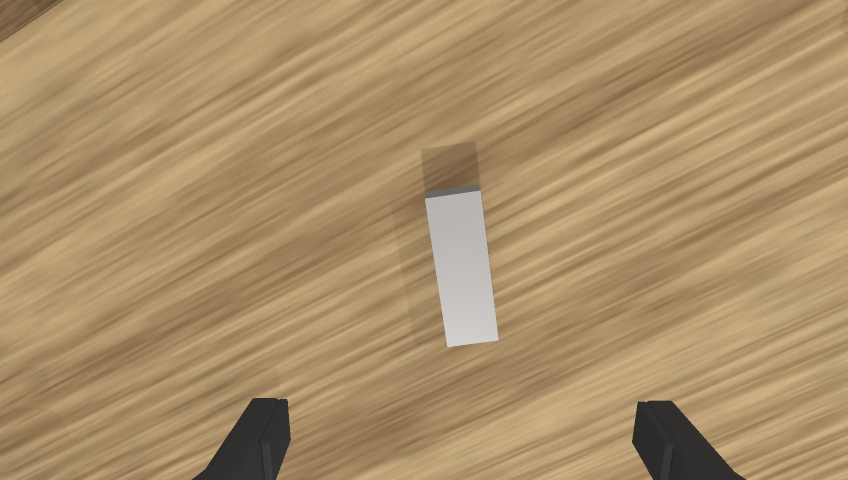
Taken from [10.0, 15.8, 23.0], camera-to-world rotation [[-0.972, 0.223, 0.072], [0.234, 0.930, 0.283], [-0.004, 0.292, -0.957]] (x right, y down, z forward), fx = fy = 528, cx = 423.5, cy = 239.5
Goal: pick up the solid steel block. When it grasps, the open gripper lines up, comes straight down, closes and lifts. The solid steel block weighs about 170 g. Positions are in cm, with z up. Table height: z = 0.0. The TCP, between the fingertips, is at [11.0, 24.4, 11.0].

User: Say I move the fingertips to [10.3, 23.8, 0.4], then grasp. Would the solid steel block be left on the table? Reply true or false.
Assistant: false

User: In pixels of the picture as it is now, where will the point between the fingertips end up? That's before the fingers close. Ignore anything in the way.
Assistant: [460, 261]

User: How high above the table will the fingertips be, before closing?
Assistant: 0.4 cm
